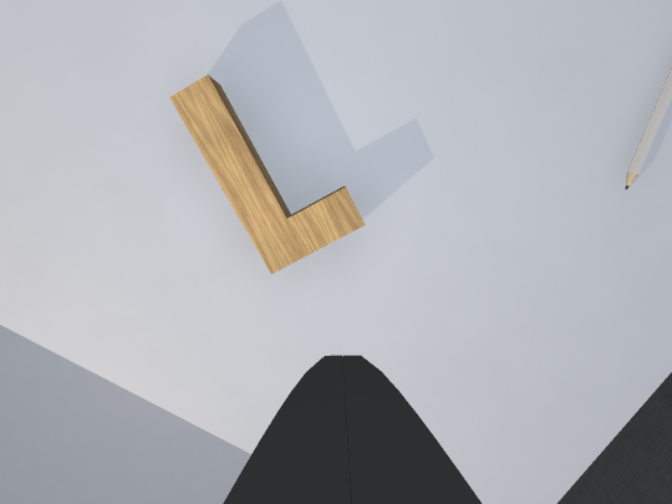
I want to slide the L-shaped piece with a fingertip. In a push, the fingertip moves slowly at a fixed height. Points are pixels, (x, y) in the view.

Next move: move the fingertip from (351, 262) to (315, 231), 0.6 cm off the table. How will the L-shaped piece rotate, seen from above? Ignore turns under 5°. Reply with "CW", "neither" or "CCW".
neither
